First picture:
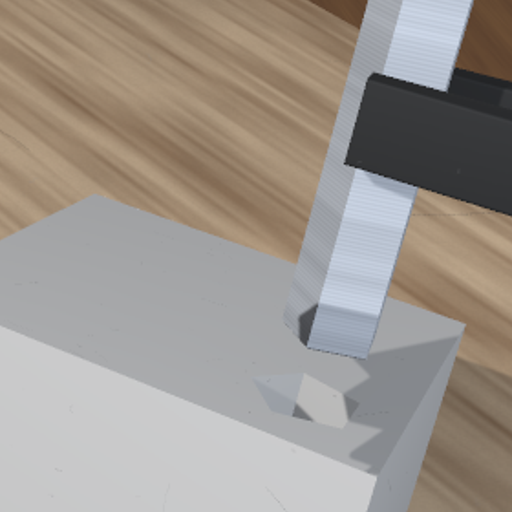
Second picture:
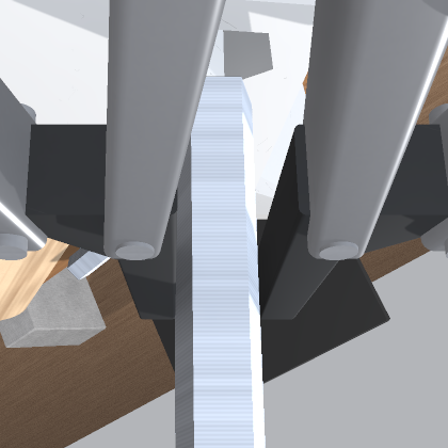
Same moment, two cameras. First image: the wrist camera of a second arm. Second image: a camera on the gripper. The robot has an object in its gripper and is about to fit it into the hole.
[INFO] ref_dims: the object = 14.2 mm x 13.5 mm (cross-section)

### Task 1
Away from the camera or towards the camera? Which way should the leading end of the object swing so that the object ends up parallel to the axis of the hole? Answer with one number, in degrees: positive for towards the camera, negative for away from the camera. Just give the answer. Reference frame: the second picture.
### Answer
0

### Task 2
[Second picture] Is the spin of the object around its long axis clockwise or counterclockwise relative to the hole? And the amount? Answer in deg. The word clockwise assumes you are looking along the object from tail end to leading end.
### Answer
6° counterclockwise

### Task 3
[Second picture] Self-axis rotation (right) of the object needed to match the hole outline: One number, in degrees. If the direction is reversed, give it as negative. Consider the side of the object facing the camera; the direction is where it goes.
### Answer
6

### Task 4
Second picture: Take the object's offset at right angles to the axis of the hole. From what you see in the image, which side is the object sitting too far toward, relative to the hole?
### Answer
The left

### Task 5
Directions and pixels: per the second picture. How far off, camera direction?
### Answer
1 mm too close to the camera.

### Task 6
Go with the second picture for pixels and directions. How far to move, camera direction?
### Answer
1 mm away from the camera.

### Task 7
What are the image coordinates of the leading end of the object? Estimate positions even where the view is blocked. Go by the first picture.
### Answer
x=329, y=337

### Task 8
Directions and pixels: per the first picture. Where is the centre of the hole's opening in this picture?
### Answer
x=305, y=398

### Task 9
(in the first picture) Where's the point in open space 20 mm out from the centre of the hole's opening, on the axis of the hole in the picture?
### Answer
x=340, y=274

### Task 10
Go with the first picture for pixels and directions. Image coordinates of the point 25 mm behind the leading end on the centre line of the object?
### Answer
x=374, y=179

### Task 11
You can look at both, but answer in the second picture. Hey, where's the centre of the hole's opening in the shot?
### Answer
x=232, y=57

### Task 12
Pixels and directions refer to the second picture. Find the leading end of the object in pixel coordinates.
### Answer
x=213, y=95

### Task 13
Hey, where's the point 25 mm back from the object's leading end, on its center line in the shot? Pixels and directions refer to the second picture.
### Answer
x=216, y=221

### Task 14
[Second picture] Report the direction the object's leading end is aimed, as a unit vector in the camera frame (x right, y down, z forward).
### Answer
[0.00, -0.95, 0.30]

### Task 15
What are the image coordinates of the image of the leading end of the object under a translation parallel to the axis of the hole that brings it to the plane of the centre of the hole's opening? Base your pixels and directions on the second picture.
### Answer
x=213, y=54

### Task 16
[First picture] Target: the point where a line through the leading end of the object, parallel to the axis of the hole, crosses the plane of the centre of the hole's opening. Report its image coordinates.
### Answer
x=314, y=390

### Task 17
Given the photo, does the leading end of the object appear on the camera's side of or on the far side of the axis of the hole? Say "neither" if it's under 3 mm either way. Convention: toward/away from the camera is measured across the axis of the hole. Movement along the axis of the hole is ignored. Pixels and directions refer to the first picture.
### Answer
far side

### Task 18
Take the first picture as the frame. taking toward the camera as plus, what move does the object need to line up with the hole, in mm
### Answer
+4 mm
